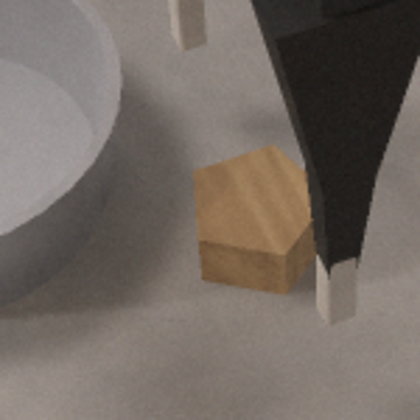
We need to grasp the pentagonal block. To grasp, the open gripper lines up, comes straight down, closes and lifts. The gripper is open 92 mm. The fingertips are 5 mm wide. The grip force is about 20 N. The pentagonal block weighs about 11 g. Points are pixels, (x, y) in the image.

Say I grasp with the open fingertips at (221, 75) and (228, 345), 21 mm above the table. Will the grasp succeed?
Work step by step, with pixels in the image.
Way in: clear.
Between the pads: nothing. They close 2 mm short of it.
Answer: No
